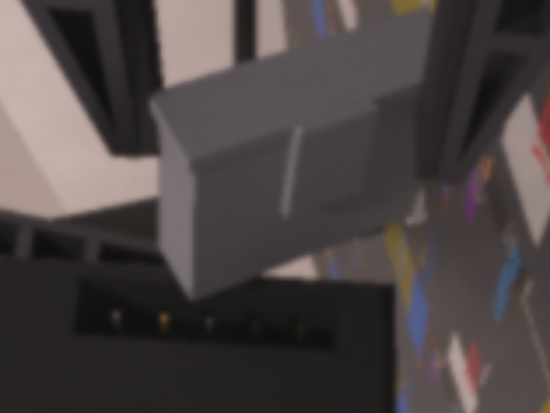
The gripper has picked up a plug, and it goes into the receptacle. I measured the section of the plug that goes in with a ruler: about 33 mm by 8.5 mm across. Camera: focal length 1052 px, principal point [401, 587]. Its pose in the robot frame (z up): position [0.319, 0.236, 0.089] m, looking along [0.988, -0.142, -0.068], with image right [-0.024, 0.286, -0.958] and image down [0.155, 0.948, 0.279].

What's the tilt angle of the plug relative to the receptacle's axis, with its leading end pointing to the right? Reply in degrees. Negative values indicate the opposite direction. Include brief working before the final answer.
Leading end at [289, 232]
20 mm back along its center line: [307, 124]
If it were straight, that would be at [294, 111]
The difference has a component of 12.3 px to the right
At about 8.83 px/mm, that's 12.3 / 8.83 = 1.4 mm
Its back end leans asin(1.4 / 20) = 4° that way, so its leading end points to the left
Answer: -4
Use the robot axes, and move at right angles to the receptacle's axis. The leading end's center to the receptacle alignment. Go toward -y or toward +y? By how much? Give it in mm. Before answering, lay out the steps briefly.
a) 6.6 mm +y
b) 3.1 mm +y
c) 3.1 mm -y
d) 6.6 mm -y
Move to the right ≈ -10.6 mm, along [0.11, 0.25, -0.96]
Move further from the camera ≈ -9.7 mm, along [0.23, -0.95, -0.22]
y: -10.6 × 0.25 + -9.7 × -0.95 = 6.6 mm
Answer: a
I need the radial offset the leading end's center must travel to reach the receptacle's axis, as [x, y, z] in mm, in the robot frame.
[-3.4, 6.5, 12.3]
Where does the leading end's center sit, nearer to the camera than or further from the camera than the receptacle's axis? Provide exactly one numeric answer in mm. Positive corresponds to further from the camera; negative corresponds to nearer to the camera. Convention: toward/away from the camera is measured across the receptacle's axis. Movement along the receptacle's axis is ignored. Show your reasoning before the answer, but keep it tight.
Leading end at [289, 232], receptacle at [209, 313]
Gap along the axis ≈ 4.6 mm
Pushed straight in, it lands at [288, 256]
Its miss has a component of 59.5 px further from the camera
Scale that way ≈ 6.13 px/mm
Offset = 59.5 / 6.13 = 9.7 mm
Answer: 9.7
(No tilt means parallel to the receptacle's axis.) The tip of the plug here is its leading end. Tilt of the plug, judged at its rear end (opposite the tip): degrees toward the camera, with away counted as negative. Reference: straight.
5°
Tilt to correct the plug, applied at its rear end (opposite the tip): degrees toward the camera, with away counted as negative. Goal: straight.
-5°
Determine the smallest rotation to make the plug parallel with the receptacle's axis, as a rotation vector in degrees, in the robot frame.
[-1, 3, 6]
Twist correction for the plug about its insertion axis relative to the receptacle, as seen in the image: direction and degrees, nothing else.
clockwise 31°
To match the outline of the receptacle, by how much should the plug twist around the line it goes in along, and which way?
Clockwise, 31°.
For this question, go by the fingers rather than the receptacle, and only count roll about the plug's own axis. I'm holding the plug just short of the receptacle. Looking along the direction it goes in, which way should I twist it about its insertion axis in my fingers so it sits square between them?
Clockwise
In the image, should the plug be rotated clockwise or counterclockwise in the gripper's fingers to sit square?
clockwise
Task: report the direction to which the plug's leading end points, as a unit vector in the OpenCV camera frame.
[-0.20, 0.30, 0.93]
